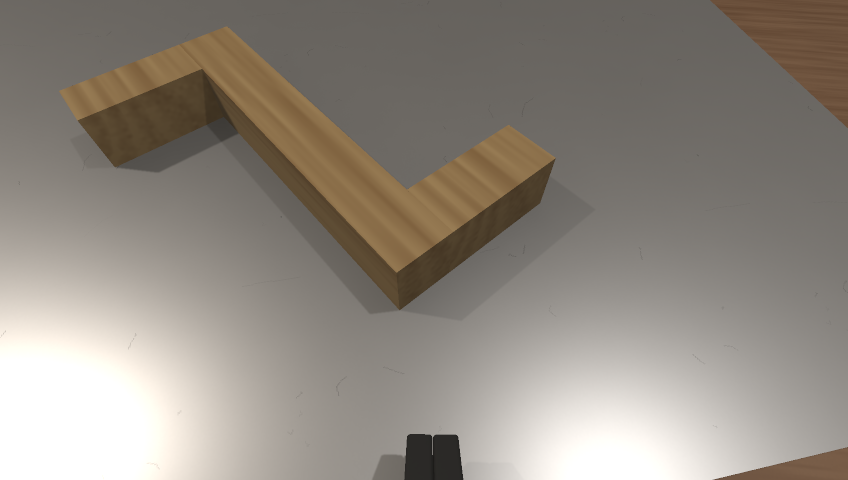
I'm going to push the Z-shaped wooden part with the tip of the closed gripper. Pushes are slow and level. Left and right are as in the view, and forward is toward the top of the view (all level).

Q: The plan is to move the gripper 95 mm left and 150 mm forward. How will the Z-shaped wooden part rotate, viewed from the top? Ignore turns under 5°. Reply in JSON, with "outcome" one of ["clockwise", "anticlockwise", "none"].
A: {"outcome": "none"}

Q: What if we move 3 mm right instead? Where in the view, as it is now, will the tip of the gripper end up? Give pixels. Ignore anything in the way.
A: (443, 473)
